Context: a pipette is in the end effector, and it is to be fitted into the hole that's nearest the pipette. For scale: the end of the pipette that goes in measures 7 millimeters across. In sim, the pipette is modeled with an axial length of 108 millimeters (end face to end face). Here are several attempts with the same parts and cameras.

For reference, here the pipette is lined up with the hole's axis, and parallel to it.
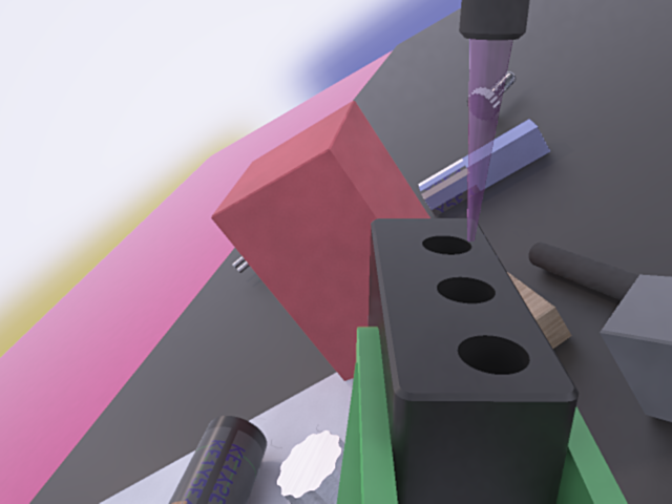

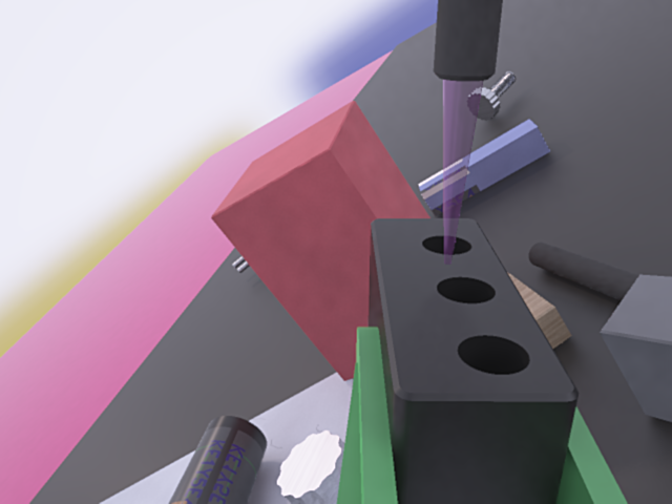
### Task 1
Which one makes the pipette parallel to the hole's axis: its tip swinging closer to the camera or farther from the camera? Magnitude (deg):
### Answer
0.0°
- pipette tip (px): (447, 263)
